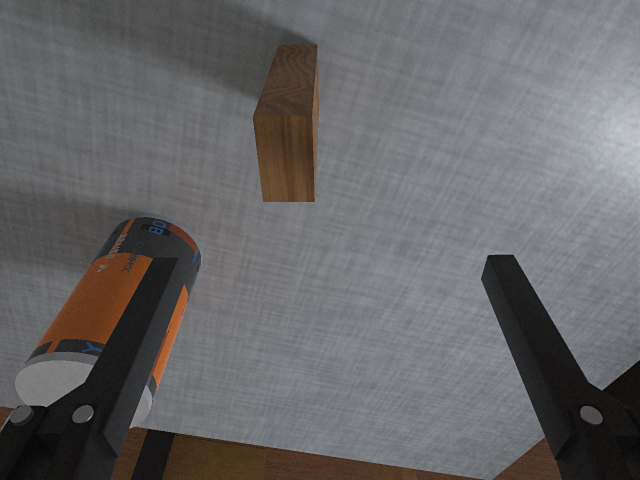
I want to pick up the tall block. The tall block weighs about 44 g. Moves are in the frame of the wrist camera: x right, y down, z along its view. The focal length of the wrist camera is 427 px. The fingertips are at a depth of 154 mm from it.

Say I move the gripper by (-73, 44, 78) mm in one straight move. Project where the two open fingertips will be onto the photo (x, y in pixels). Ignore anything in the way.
(94, 339) and (293, 339)

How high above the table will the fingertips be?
95 mm

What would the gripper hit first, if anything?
The can

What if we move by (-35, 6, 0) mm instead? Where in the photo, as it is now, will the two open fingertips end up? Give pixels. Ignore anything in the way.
(87, 286) and (387, 284)

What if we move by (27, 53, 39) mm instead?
(268, 379) and (510, 379)

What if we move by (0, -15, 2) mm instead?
(183, 229) and (481, 226)

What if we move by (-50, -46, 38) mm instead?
(98, 162) and (338, 159)
